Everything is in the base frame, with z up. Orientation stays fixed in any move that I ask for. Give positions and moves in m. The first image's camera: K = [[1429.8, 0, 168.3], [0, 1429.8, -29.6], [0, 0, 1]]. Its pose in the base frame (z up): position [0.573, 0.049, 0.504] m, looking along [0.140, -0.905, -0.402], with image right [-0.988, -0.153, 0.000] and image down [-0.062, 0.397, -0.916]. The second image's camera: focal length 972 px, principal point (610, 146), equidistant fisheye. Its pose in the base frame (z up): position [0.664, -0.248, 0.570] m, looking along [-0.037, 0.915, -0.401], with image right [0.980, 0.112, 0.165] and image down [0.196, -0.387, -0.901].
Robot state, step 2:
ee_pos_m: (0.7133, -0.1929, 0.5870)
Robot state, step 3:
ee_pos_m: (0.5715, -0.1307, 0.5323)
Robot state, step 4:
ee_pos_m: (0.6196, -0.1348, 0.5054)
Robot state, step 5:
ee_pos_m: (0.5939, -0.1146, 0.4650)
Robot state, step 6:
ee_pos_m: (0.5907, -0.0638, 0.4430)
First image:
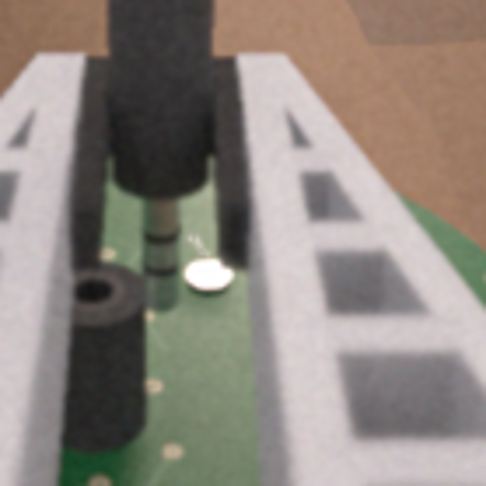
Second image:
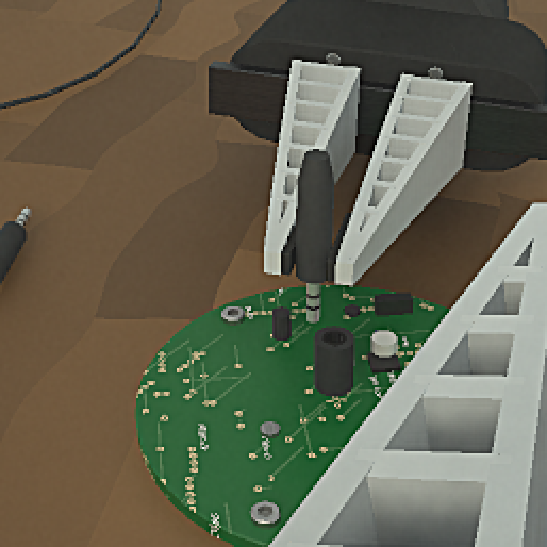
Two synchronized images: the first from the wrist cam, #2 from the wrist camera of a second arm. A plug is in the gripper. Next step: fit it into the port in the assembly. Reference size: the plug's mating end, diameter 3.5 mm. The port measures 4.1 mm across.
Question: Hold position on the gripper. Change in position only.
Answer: (0.0000, 0.0000, 0.0000)
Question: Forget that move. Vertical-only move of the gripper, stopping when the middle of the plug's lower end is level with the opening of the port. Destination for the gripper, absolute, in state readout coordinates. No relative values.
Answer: (0.5907, -0.0638, 0.4414)
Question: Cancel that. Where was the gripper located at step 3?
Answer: (0.5715, -0.1307, 0.5323)
